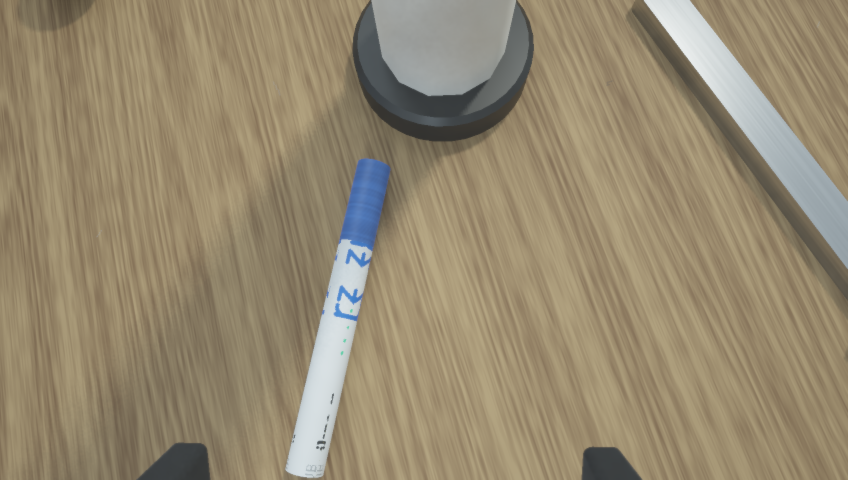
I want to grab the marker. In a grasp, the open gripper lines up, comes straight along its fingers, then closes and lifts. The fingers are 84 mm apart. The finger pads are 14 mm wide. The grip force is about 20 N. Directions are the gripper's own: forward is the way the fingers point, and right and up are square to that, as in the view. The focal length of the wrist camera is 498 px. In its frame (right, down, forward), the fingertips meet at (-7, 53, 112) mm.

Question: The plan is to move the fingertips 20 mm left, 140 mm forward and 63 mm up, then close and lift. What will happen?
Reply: It's held firmly, and lifts cleanly.

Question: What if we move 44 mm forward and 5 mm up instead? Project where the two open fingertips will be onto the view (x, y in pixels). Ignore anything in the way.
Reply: (271, 366) and (541, 367)
